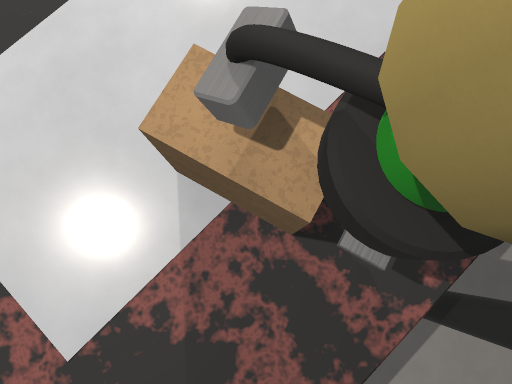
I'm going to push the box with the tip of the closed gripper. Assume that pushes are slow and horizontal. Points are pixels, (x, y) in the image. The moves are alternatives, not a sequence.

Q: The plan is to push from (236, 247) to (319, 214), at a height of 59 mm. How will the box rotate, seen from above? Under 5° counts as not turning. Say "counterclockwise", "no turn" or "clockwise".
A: counterclockwise

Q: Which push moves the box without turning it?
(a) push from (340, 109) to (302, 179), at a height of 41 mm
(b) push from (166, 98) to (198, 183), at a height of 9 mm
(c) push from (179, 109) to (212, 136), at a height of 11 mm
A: (c)

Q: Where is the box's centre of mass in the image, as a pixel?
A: (250, 154)

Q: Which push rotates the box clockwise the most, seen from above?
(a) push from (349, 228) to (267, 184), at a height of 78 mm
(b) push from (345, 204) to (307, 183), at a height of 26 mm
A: (a)
